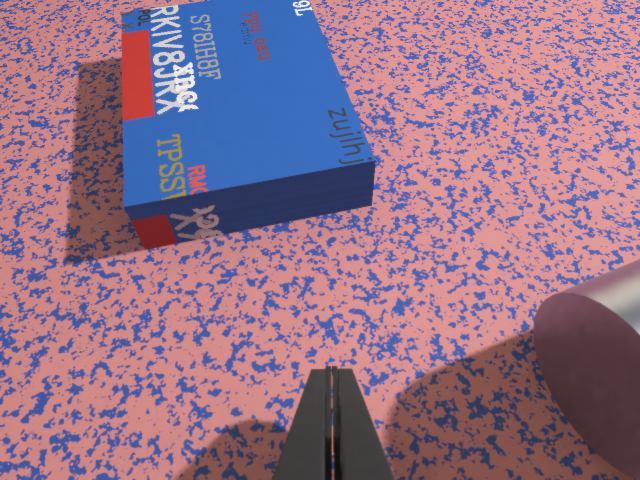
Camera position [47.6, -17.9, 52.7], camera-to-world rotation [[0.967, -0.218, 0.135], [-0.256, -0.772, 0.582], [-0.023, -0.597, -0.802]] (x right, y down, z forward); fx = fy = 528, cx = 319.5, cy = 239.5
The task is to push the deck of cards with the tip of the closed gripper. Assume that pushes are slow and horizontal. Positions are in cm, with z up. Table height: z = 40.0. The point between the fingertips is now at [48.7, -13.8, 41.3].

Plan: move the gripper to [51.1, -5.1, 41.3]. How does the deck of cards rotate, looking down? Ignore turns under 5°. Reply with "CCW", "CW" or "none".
CCW
